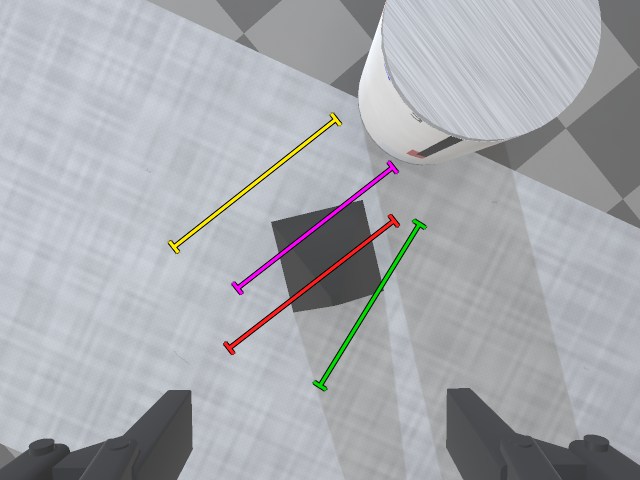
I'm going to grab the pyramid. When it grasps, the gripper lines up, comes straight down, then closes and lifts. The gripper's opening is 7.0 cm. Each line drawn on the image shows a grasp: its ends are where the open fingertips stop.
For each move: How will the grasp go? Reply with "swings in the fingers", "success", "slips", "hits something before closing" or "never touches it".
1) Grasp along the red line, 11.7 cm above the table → success
